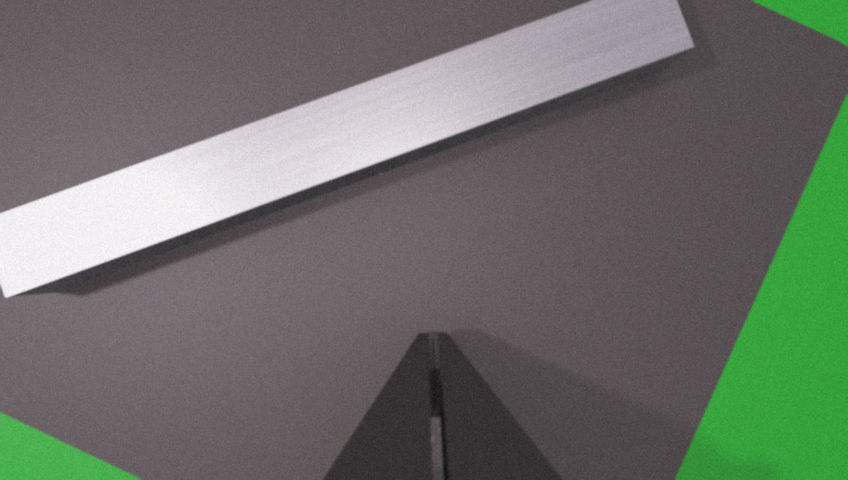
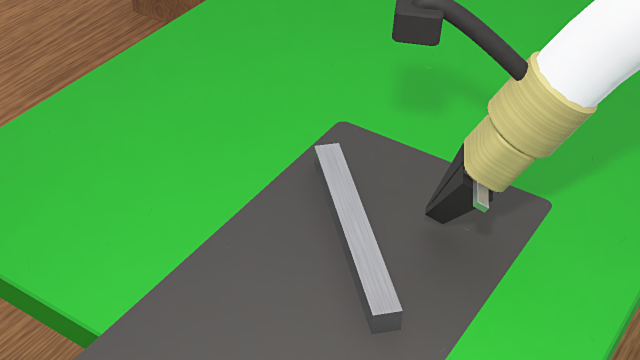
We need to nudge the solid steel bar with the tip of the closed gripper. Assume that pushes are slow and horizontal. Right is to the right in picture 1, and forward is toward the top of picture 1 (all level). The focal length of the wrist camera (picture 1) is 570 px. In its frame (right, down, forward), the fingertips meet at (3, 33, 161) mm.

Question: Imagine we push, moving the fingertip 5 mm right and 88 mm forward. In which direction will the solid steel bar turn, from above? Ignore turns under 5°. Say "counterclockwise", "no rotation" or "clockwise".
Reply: counterclockwise
